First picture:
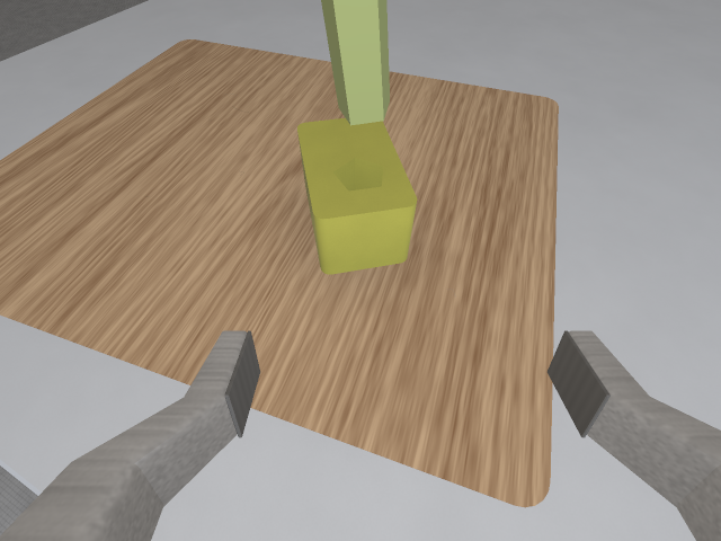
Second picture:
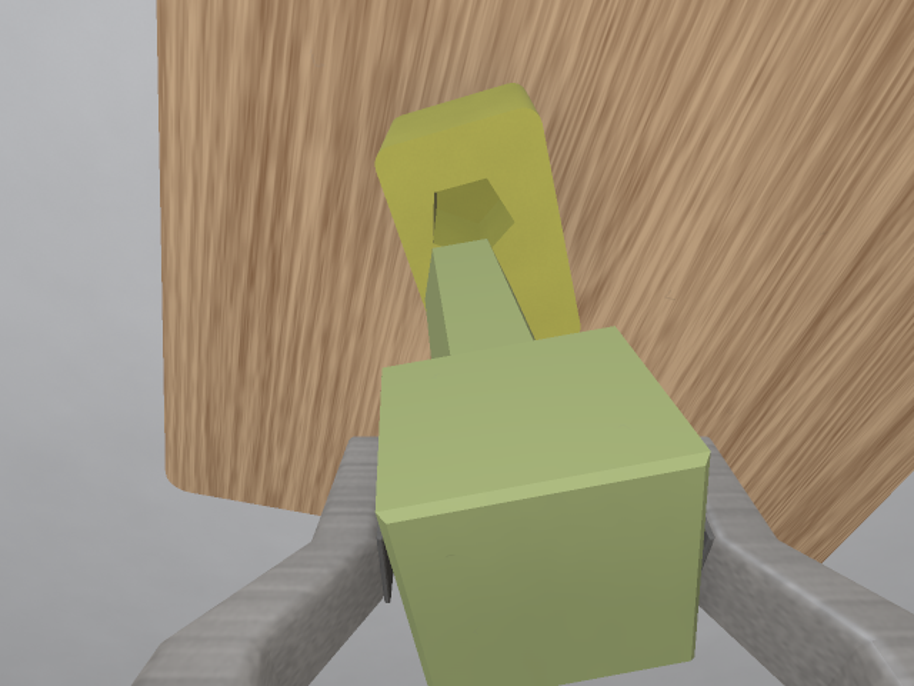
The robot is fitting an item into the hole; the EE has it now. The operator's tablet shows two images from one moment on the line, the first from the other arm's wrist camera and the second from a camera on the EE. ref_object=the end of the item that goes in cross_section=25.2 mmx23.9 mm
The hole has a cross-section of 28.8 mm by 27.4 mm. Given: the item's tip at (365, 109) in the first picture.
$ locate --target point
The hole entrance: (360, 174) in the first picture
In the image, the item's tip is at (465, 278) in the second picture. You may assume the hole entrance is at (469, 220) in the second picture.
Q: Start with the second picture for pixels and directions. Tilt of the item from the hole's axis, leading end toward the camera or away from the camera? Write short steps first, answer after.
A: If it were straight, the item would be seen about 27° from end-on
It's seen about 22° from end-on
Its back end leans 27 - 22 = 5° toward the camera, so its leading end points away from the camera
=> away
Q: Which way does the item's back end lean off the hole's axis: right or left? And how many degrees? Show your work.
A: Leading end at (465, 278)
50 mm back along its center line: (490, 365)
If it were straight, that would be at (466, 383)
The difference has a component of 23.8 px right
At about 4.69 px/mm, that's 23.8 / 4.69 = 5.1 mm
Its back end leans asin(5.1 / 50) = 6° that way, so its leading end points left
=> right, 6 degrees
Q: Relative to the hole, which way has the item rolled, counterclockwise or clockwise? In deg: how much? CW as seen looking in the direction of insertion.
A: clockwise, 7 degrees
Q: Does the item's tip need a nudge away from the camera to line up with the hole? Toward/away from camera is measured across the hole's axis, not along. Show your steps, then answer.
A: The second picture: leading end at (465, 278), hole at (469, 220)
The first picture: leading end at (365, 109), hole at (360, 174)
Let g be the gap along the axis, d the offset away from the second picture's camera, and s the offset to the right in the second picture
s ≈ -1.9 mm
In the second picture it looks 16.4 mm out along the axis: 0.36 g + 0.93 d + 0.01 s = 16.4
In the first picture it looks 30.1 mm out along the axis: 0.78 g + 0.62 d + 0.02 s = 30.1
Solving: g = 35.5 mm, d = 3.9 mm
=> no
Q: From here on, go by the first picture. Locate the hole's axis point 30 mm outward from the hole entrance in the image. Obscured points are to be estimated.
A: (360, 123)
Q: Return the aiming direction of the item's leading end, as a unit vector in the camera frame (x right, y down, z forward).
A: [0.10, 0.53, 0.84]
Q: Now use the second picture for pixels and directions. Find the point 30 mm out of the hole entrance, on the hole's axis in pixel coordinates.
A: (471, 257)
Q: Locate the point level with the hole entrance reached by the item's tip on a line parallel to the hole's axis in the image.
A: (464, 232)
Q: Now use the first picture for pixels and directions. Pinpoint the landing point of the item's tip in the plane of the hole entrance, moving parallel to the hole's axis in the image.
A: (364, 169)
